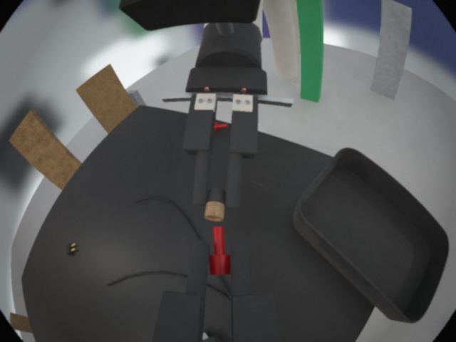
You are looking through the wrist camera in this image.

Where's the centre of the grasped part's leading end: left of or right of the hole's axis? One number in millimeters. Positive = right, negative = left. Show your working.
Tip at (218, 227), hole at (213, 218)
Gap along the axis ≈ 7.3 mm
Pushed straight in, it lands at (219, 218)
Its miss has a component of 5.5 px right
Scale that way ≈ 1.28 px/mm
Offset = 5.5 / 1.28 = 4.3 mm
=> 4.3
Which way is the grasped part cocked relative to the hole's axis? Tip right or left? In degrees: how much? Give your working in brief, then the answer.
Tip at (218, 227)
30 mm back along its center line: (220, 266)
If it were straight, that would be at (213, 266)
The difference has a component of 6.4 px right
At about 1.4 px/mm, that's 6.4 / 1.4 = 4.6 mm
Its back end leans asin(4.6 / 30) = 9° that way, so its tip points left
=> left, 9 degrees
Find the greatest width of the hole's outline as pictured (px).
11 px
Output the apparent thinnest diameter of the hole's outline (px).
3 px
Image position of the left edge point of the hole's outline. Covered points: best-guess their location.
(208, 217)
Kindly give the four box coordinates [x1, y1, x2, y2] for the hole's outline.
[208, 216, 219, 220]
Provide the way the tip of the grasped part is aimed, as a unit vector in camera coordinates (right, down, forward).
[-0.06, -0.83, 0.55]
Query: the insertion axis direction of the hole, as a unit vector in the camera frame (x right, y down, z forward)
[0.09, -0.83, 0.56]
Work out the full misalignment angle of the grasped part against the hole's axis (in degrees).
9 degrees
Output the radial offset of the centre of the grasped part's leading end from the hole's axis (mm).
4.3 mm
